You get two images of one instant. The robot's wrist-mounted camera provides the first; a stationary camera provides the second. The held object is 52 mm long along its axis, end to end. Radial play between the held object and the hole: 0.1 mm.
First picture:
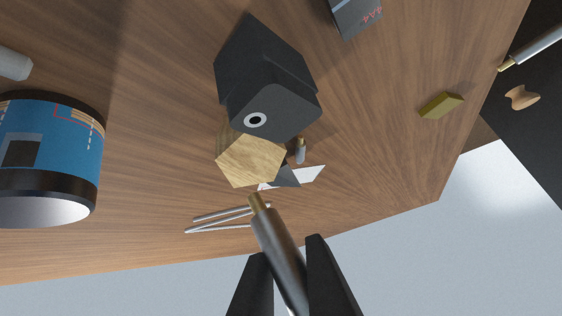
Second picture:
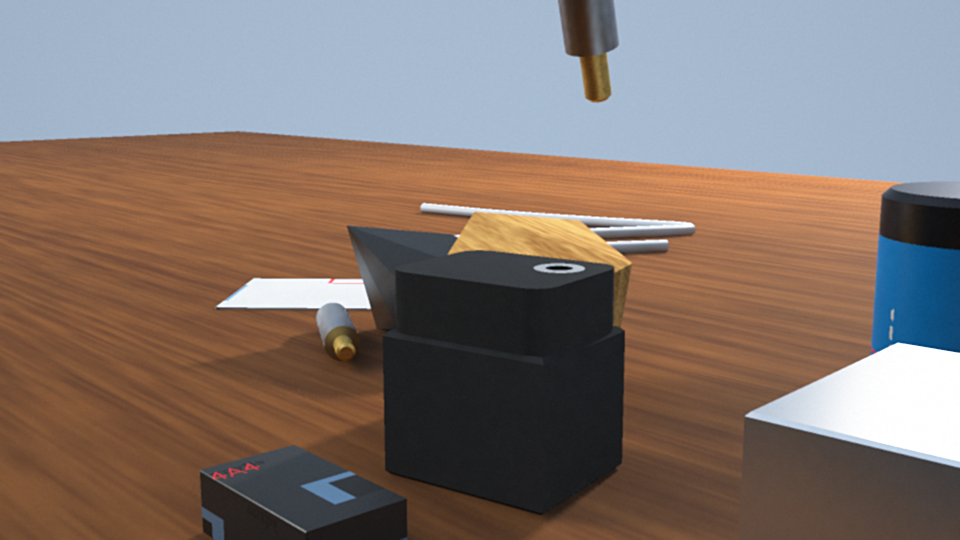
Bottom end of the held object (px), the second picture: (598, 98)
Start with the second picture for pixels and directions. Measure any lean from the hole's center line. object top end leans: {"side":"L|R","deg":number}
{"side":"L","deg":8}
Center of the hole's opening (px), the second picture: (559, 268)
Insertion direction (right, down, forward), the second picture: [0.00, 0.98, 0.18]
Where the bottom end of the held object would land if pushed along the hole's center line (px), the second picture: (595, 266)
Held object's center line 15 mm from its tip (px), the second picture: (589, 27)
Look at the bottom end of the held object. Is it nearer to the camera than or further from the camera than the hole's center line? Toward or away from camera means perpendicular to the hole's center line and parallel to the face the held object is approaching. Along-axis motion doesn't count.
Further
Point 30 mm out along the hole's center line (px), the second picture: (561, 123)
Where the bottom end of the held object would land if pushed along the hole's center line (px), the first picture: (238, 125)
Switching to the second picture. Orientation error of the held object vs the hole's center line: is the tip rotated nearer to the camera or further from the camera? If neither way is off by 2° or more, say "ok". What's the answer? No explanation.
Further
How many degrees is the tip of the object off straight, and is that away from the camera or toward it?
19°, away from the camera
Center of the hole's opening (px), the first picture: (255, 120)
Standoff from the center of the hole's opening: 3.49 cm
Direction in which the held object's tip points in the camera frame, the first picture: [-0.45, -0.63, 0.64]
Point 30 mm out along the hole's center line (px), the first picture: (270, 178)
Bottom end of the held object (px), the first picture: (252, 195)
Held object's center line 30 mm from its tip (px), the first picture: (289, 268)
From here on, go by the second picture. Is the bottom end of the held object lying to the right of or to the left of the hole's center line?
Right
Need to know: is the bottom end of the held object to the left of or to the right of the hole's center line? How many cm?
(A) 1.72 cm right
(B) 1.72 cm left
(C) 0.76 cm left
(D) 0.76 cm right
D
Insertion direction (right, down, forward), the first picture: [-0.25, -0.86, 0.45]
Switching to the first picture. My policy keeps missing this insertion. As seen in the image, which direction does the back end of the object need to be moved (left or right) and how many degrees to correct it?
Left, 13 degrees
